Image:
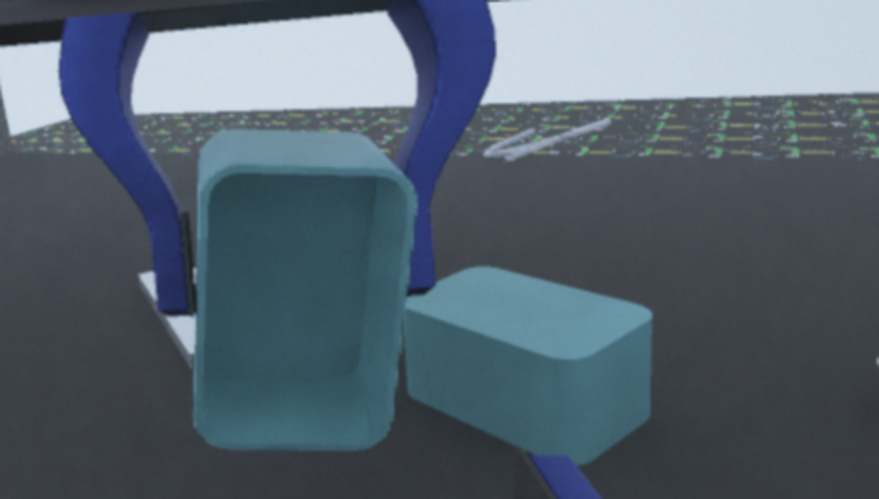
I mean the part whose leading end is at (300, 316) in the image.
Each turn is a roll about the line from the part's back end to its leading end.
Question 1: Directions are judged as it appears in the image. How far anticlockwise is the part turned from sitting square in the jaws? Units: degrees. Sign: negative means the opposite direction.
-7

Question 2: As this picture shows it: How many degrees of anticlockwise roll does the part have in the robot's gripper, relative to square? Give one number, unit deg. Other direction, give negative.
-7

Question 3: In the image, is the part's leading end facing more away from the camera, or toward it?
Toward

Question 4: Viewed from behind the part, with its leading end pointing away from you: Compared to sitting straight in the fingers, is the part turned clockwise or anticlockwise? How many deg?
7° anticlockwise

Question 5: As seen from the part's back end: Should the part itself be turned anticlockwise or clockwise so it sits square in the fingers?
Clockwise
